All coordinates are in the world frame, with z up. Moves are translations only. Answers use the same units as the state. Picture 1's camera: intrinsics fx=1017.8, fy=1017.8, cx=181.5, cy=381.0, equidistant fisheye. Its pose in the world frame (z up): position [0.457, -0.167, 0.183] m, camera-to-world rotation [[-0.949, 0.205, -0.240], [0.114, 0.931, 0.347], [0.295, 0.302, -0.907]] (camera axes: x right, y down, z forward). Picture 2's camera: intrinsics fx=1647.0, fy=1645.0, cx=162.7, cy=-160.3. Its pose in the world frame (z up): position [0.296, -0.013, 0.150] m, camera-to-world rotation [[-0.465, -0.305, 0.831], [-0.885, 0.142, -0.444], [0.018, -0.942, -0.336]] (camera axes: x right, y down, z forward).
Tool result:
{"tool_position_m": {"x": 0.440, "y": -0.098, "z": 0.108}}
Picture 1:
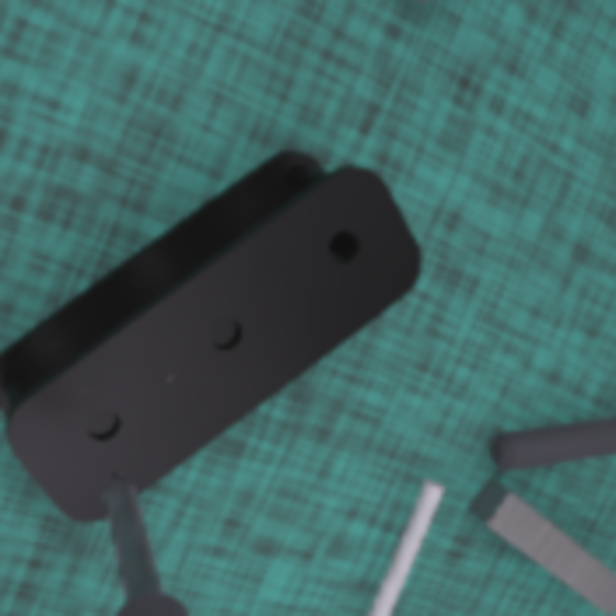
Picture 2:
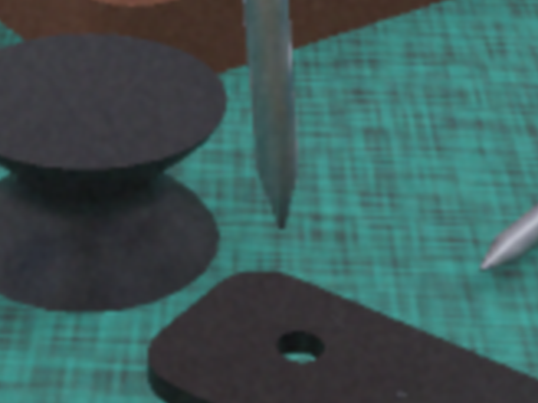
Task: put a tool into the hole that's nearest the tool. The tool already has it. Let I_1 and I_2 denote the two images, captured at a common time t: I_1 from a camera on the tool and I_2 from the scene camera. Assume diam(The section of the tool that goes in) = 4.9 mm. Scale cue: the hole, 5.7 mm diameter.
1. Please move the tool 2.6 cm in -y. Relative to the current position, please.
{"x": 0.000, "y": -0.026, "z": 0.000}
